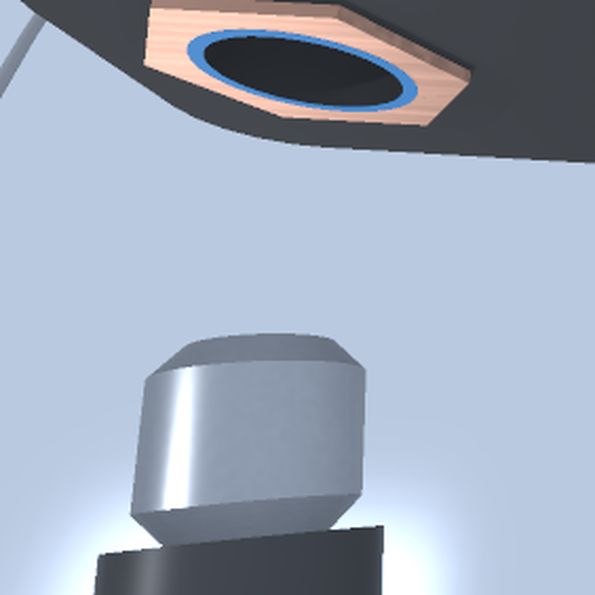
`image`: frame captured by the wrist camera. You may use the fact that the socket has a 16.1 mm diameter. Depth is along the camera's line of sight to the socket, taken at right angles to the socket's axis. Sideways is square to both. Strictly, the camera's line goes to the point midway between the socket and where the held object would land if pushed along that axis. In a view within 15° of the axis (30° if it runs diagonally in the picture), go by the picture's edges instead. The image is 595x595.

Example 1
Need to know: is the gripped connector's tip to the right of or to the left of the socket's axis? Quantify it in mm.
1 mm right

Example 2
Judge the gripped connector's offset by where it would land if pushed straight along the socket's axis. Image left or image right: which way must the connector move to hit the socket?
Image left
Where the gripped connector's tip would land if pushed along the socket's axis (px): [320, 78]

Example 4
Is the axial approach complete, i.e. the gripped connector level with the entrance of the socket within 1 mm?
No
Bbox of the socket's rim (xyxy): [203, 35, 402, 106]
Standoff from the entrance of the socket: 23 mm

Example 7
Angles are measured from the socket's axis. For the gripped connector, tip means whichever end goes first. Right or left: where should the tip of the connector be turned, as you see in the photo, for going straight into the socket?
right

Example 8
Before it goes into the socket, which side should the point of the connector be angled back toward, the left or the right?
It should be angled back toward the right.

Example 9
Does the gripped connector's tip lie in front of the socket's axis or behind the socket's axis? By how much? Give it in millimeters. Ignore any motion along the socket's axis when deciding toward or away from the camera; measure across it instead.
0 mm
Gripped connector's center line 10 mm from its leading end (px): [252, 481]
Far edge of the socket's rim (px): [300, 101]

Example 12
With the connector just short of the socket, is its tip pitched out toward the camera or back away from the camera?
Back away from the camera

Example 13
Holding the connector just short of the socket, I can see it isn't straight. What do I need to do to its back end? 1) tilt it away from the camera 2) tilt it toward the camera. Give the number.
1
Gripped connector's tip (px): [261, 346]
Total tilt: 9.2 degrees
